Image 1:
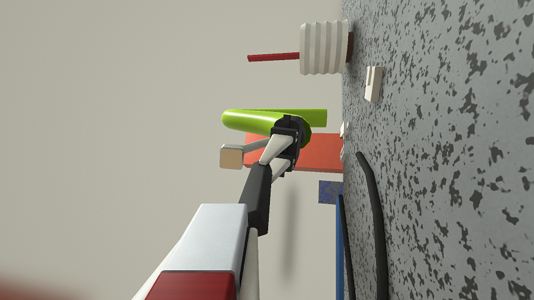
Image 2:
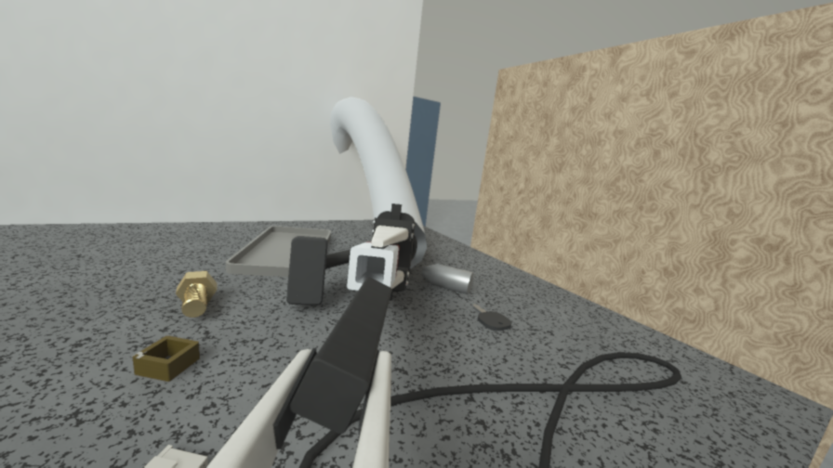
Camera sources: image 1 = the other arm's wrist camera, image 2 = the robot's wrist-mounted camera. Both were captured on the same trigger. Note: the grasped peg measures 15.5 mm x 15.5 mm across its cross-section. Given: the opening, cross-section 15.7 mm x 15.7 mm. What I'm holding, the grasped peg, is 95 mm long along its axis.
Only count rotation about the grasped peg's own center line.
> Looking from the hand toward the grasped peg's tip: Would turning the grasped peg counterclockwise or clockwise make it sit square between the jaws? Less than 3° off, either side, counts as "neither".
counterclockwise
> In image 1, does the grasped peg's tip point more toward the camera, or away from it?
toward
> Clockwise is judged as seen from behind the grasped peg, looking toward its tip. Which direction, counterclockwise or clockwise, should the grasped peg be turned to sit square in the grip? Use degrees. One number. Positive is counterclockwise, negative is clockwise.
26
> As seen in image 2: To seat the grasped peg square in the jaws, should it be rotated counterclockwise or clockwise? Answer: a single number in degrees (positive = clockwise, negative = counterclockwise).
-26
